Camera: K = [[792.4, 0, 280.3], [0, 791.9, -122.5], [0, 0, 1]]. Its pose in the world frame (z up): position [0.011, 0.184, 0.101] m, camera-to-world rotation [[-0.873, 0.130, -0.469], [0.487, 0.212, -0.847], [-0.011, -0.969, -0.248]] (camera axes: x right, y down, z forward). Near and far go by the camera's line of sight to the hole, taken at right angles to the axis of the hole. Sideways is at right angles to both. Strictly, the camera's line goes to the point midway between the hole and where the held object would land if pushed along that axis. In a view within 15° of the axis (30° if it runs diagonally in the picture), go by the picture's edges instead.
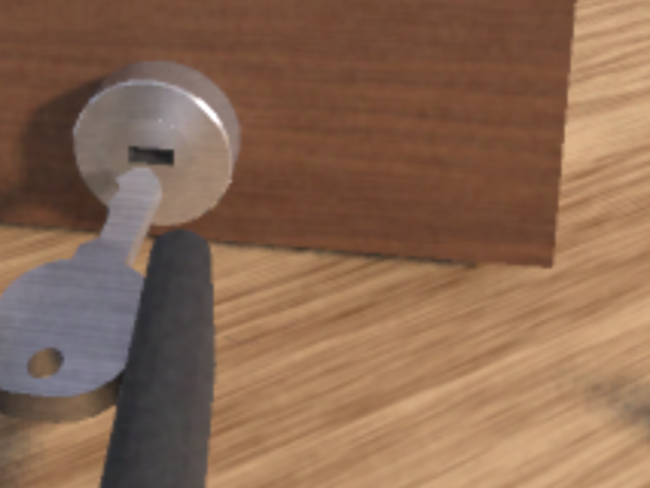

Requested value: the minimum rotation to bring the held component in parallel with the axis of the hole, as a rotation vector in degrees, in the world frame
[2, -1, 1]
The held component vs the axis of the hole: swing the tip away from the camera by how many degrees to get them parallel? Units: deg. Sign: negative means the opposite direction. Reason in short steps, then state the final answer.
If it were straight, the held component would be seen about 39° from end-on
It's seen about 41° from end-on
Its tail end leans 41 - 39 = 2° away from the camera, so its tip points towards the camera
Answer: 2
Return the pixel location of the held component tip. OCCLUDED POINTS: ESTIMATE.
(143, 175)
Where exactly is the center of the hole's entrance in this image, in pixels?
(151, 156)
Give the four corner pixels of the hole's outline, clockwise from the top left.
(127, 146), (173, 149), (174, 165), (128, 162)
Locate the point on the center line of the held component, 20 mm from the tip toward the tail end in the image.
(96, 273)
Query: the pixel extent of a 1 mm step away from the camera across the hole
5.3
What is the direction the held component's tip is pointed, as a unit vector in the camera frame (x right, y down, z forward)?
[0.15, -0.29, 0.95]
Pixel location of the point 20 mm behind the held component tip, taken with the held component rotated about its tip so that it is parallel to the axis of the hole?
(97, 268)
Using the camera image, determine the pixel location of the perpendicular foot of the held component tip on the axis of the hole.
(144, 170)
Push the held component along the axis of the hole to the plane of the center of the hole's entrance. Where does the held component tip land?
(150, 160)
